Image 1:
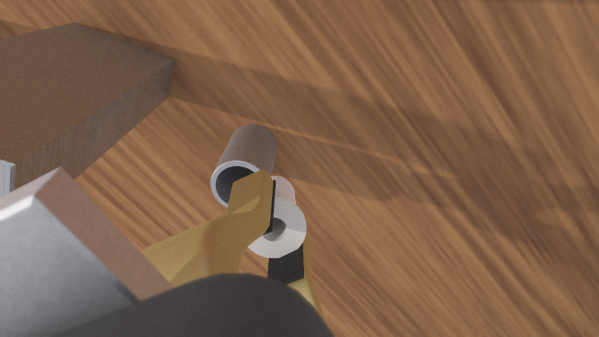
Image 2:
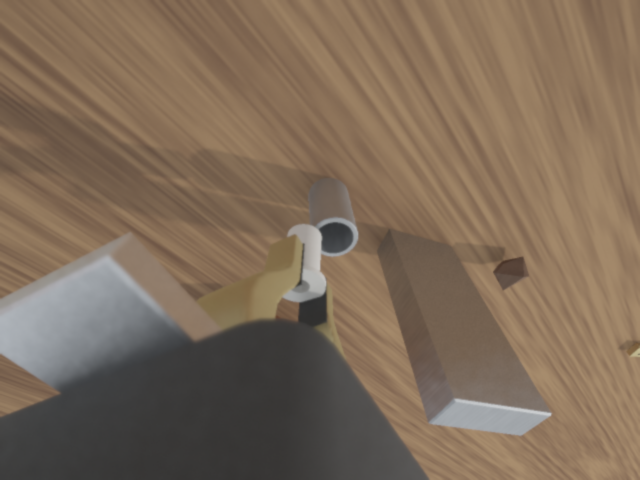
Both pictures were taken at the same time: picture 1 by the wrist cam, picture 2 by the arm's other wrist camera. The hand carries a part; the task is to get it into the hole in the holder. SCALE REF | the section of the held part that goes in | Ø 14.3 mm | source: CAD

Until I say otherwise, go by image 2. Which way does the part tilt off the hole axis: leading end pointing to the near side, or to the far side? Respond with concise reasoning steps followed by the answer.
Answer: If it were straight, the part would be seen about 36° from end-on
It's seen about 43° from end-on
Its back end leans 43 - 36 = 7° to the far side, so its leading end points to the near side
So: near side

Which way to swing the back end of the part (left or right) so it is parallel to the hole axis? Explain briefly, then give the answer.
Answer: Leading end at [304, 237]
20 mm back along its center line: [300, 272]
If it were straight, that would be at [305, 268]
The difference has a component of 4.9 px left
At about 2.65 px/mm, that's 4.9 / 2.65 = 1.8 mm
Its back end leans asin(1.8 / 20) = 5° that way, so its leading end points right
So: right

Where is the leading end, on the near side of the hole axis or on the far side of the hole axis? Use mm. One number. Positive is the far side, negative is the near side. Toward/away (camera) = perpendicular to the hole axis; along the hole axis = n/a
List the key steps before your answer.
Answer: Image 2: leading end at [304, 237], hole at [334, 238]
Image 1: leading end at [274, 194], hole at [238, 187]
Let g be the gap along the axis, d the offset away from image 2's camera, and s the offset to the right in image 2
s ≈ -12.7 mm
In image 2 it looks -2.3 mm out along the axis: 0.59 g + 0.8 d + 0.06 s = -2.3
In image 1 it looks -1.6 mm out along the axis: 0.51 g - 0.79 d + 0.35 s = -1.6
Solving: g = 1.2 mm, d = -2.8 mm
So: -2.8
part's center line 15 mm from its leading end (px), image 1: [274, 212]
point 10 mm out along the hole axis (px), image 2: [336, 252]
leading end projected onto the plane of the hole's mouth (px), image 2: [304, 235]
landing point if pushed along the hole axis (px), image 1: [274, 193]
